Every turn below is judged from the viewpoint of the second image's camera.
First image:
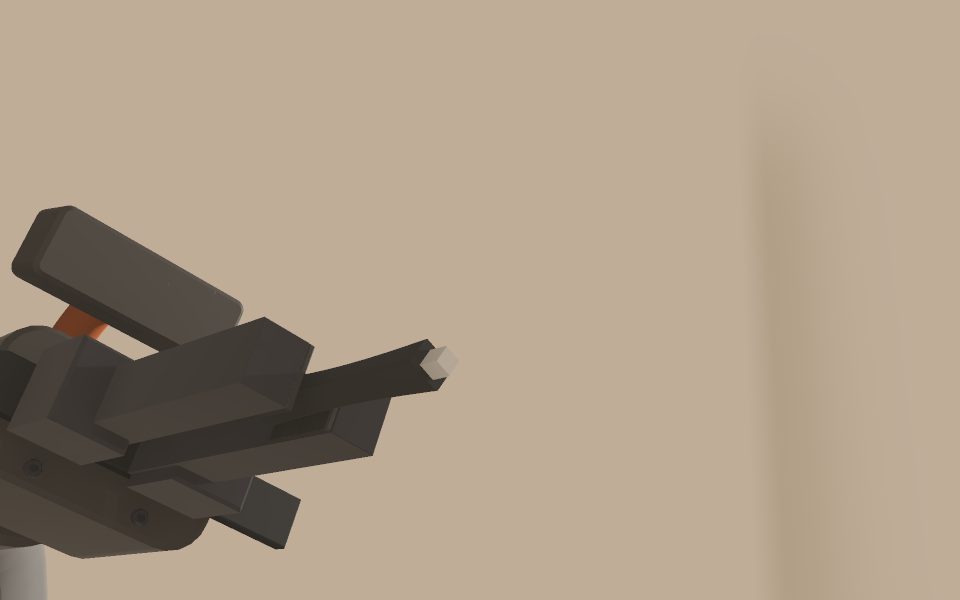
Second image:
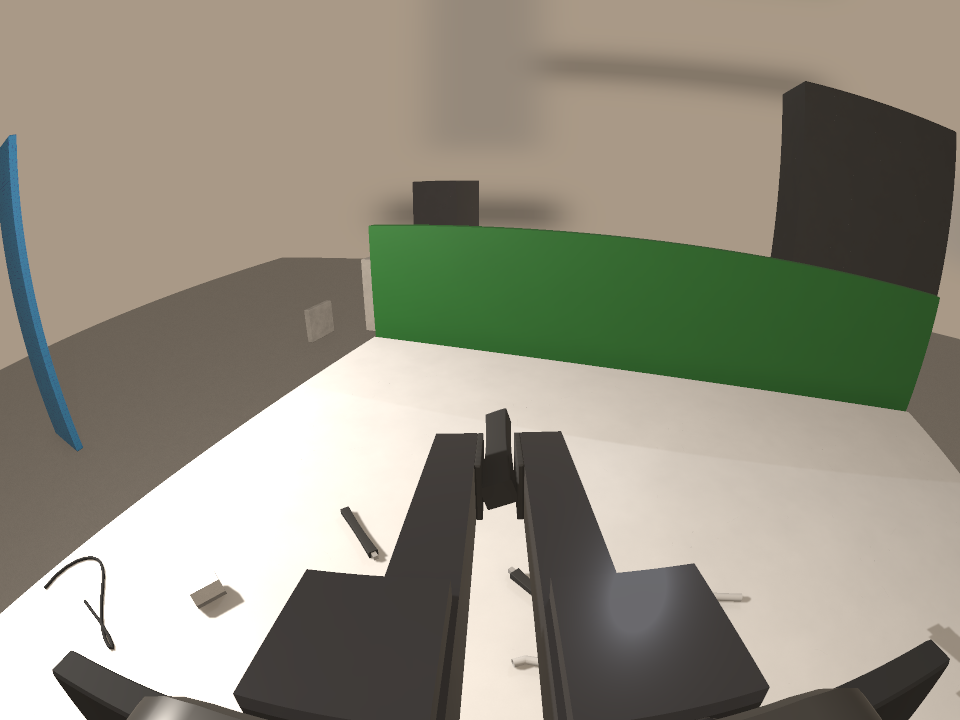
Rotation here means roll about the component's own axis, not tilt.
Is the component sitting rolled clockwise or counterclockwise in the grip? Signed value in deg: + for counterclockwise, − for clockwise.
18
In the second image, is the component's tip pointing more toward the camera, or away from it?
away
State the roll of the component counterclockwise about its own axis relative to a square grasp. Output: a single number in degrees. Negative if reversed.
18
